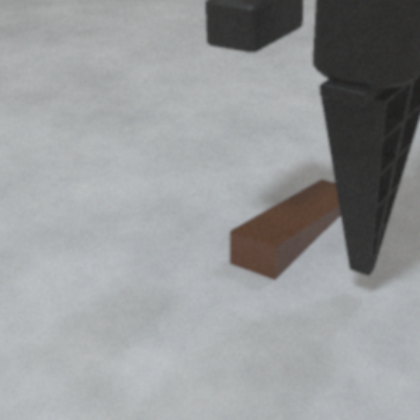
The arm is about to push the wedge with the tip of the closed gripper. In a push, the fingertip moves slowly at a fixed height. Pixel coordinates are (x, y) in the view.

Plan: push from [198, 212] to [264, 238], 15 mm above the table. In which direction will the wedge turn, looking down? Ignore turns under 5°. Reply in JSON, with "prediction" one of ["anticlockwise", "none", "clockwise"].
{"prediction": "anticlockwise"}
